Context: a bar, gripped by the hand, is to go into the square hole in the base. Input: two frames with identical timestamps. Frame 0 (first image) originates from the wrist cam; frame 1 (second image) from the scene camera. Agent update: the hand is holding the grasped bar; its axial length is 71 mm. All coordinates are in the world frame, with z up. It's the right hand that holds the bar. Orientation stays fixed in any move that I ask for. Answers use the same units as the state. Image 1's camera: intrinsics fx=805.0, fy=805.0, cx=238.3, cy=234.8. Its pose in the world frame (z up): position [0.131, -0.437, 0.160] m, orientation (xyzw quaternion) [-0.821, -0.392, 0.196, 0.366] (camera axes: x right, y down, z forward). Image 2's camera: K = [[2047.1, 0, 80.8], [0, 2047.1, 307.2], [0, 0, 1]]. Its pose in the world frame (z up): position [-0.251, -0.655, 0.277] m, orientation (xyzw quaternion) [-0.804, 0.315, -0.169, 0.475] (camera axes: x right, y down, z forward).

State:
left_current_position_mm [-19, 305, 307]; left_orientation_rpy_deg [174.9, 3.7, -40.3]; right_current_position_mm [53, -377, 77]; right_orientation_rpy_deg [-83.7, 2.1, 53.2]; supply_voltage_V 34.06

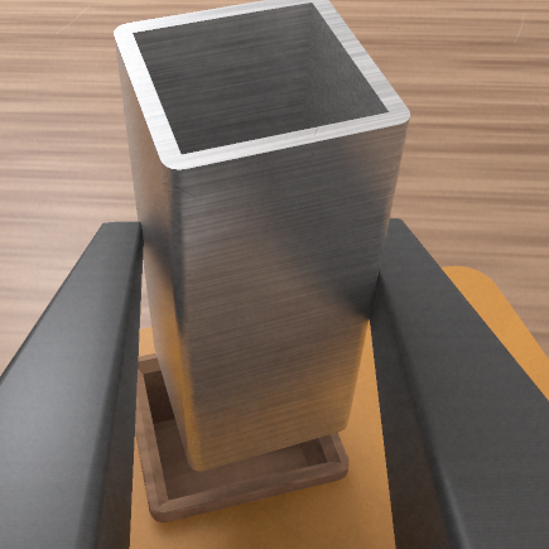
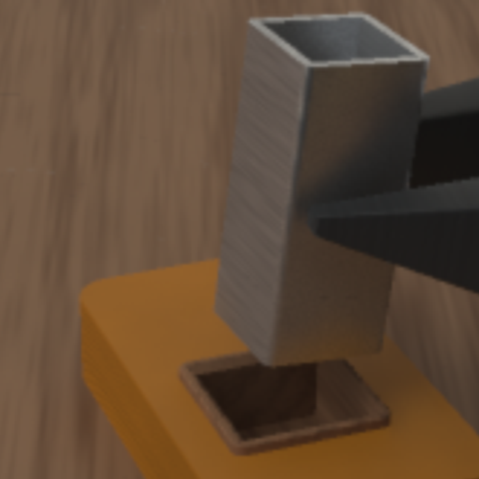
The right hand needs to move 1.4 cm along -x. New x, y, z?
[39, -377, 77]
